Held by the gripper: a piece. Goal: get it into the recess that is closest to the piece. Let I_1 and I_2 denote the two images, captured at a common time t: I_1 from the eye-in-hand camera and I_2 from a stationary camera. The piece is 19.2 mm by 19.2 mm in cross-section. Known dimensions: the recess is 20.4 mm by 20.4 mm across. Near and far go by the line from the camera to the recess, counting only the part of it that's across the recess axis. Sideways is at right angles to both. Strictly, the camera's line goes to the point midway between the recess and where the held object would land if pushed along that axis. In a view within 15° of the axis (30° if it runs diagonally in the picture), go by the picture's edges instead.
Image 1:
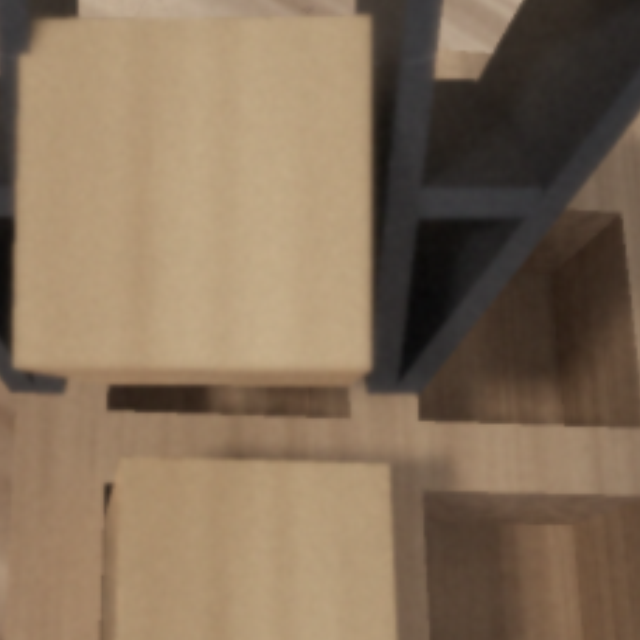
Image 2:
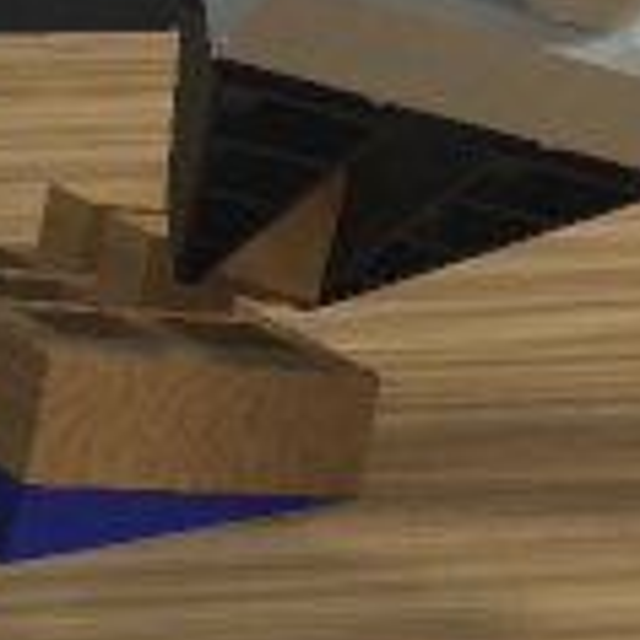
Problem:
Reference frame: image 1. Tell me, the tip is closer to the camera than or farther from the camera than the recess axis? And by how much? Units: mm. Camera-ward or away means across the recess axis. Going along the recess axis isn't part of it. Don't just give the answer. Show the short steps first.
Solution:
Image 1: tip at [226, 263], recess at [230, 298]
Image 2: tip at [243, 289], recess at [226, 333]
Let g be the gap along the axis, d the offset away from image 1's camera, and s the offset to the right in image 1
s ≈ -1.4 mm
In image 1 it looks 2.4 mm out along the axis: 0.36 g + 0.93 d + 0.02 s = 2.4
In image 2 it looks 8.2 mm out along the axis: 0.98 g - 0.19 d - 0.02 s = 8.2
Solving: g = 8.2 mm, d = -0.6 mm
=> Closer, 0.6 mm
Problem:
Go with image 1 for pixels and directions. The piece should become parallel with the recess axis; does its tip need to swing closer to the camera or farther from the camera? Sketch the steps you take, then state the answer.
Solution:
Tip at [226, 263]
30 mm back along its center line: [192, 191]
If it were straight, that would be at [302, 71]
The difference has a component of 140.3 px closer to the camera
At about 16.24 px/mm, that's 140.3 / 16.24 = 8.6 mm
Its tail end leans asin(8.6 / 30) = 17° that way, so its tip points farther from the camera
=> Closer
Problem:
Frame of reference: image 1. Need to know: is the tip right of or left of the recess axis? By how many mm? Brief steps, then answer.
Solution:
Tip at [226, 263], recess at [230, 298]
Gap along the axis ≈ 8.2 mm
Pushed straight in, it lands at [213, 298]
Its miss has a component of 15.9 px left
Scale that way ≈ 11.7 px/mm
Offset = 15.9 / 11.7 = 1.4 mm
=> Left, 1.4 mm
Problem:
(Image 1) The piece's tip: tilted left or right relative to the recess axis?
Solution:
Right
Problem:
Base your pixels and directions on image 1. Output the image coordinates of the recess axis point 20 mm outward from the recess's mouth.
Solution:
[271, 204]
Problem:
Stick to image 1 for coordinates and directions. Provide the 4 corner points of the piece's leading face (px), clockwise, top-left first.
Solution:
[108, 144], [348, 143], [348, 386], [104, 384]
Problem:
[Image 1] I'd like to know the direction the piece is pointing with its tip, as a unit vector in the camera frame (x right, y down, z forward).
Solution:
[0.05, 0.07, 1.00]
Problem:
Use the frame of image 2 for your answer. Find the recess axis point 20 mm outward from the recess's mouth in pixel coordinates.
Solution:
[248, 223]
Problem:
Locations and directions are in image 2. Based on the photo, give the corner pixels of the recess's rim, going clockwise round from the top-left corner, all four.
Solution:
[150, 316], [252, 323], [304, 351], [200, 344]
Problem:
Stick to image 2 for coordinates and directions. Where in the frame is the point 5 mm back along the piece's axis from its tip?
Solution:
[250, 261]
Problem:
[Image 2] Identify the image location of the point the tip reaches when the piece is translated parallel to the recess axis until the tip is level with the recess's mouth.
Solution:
[234, 334]
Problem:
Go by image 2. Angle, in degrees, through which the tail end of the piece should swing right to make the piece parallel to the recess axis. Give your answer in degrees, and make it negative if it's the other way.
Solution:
-4
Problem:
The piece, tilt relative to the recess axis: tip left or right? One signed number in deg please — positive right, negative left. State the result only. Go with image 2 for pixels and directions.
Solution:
-4
